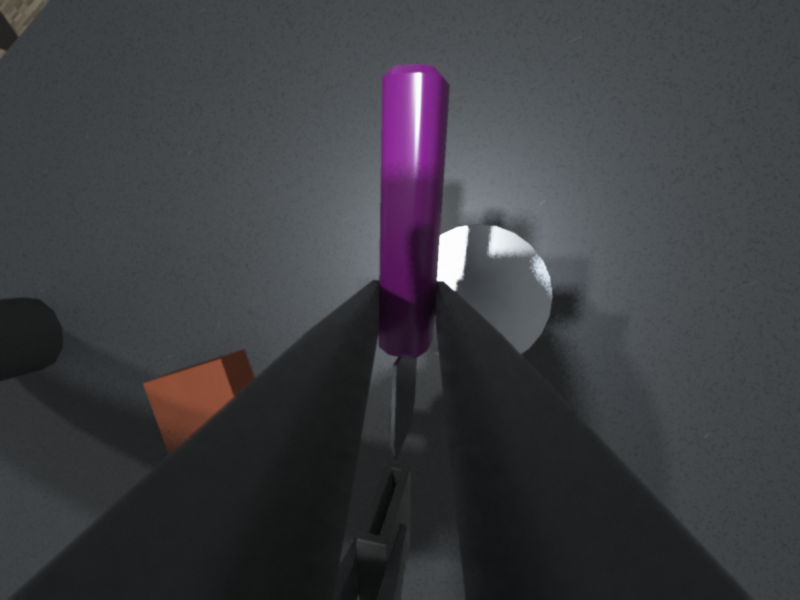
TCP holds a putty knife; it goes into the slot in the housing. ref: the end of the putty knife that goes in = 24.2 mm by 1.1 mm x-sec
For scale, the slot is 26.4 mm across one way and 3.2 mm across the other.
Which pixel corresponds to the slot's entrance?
[386, 498]

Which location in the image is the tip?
[402, 442]

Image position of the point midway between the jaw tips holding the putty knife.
[408, 300]

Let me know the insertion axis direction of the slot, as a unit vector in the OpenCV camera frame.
[0.00, 0.95, 0.31]

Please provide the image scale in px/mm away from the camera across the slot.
2.5

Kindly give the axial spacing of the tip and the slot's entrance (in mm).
16.7

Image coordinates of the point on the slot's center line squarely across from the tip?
[385, 454]

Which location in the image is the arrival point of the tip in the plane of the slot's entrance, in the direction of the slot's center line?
[402, 484]

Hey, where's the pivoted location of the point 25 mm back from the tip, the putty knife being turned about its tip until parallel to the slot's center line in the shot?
[402, 372]

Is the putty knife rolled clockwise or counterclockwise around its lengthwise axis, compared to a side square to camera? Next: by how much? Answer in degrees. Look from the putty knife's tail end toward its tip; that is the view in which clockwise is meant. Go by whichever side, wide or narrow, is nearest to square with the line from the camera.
14° clockwise

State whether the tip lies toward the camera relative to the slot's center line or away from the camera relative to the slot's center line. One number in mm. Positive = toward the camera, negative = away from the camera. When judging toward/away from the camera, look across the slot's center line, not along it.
-5.4

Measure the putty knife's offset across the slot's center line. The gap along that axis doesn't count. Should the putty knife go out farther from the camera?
No

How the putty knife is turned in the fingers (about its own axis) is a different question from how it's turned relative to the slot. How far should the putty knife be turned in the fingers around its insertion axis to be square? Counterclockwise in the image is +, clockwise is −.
14°

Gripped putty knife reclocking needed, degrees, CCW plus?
+14°

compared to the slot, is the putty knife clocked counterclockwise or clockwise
clockwise

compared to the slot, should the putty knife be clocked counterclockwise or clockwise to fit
counterclockwise

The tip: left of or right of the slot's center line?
right

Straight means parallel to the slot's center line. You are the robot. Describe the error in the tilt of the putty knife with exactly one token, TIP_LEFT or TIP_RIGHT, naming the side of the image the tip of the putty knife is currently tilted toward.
TIP_LEFT

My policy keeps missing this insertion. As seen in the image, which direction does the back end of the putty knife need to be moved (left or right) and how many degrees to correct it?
Left, 2 degrees

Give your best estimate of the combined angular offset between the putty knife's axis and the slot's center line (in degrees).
2
